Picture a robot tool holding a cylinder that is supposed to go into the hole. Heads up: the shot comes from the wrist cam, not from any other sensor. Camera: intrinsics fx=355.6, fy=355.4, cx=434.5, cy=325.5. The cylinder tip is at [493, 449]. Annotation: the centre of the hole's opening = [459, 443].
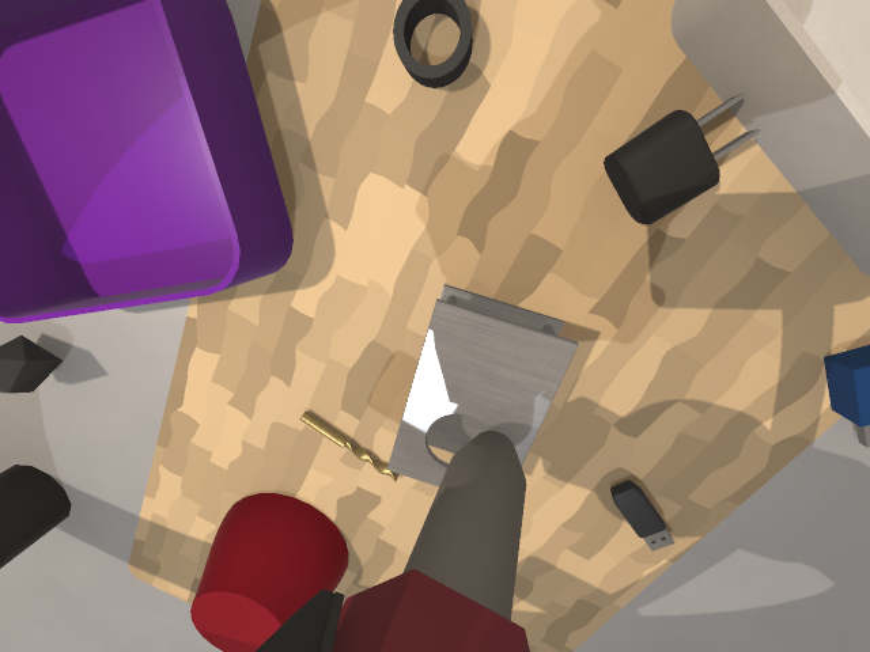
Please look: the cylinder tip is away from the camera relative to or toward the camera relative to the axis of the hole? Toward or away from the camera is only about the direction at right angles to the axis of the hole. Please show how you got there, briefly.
Tip at [493, 449], hole at [459, 443]
Gap along the axis ≈ 4.7 mm
Pushed straight in, it lands at [493, 441]
Its miss has a component of 4.0 px toward the camera
Scale that way ≈ 1.96 px/mm
Offset = 4.0 / 1.96 = 2.0 mm
=> toward
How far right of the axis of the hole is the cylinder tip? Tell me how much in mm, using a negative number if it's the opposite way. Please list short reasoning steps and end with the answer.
Tip at [493, 449], hole at [459, 443]
Gap along the axis ≈ 4.7 mm
Pushed straight in, it lands at [493, 441]
Its miss has a component of 34.6 px right
Scale that way ≈ 2.37 px/mm
Offset = 34.6 / 2.37 = 14.6 mm
=> 14.6
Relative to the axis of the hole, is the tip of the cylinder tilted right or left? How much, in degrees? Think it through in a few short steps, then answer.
Tip at [493, 449]
50 mm back along its center line: [464, 558]
If it were straight, that would be at [497, 566]
The difference has a component of 33.3 px left
At about 3.61 px/mm, that's 33.3 / 3.61 = 9.2 mm
Its tail end leans asin(9.2 / 50) = 11° that way, so its tip points right
=> right, 11°
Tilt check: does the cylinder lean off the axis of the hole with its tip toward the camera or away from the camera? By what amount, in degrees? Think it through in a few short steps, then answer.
If it were straight, the cylinder would be seen about 38° from end-on
It's seen about 38° from end-on
Its tail end leans 38 - 38 = 0°
=> 0°
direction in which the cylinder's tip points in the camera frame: [0.31, -0.31, 0.90]
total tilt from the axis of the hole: 11°
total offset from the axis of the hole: 14.7 mm
